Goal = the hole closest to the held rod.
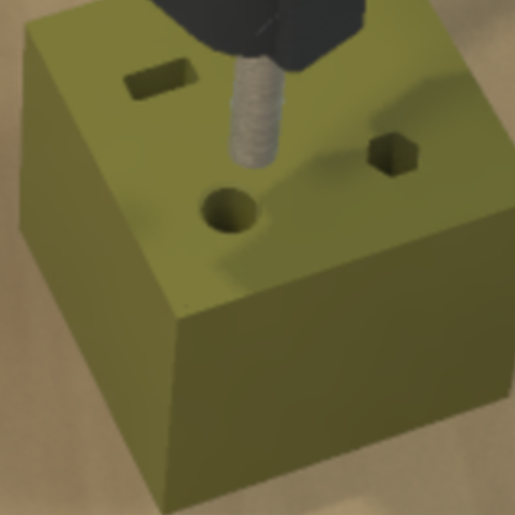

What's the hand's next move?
Shift the held rod 1.5 mm to the left and 1.9 mm away from the viewer. Then slide it straight in.

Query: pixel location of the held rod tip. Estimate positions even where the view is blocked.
(252,152)

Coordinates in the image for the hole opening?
(229,207)

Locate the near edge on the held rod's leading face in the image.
(251,168)

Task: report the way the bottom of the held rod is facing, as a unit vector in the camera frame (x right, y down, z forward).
[-0.03, 0.65, 0.76]

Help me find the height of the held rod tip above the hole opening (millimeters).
10.8

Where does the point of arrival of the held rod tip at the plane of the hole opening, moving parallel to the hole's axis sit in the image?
(245,226)
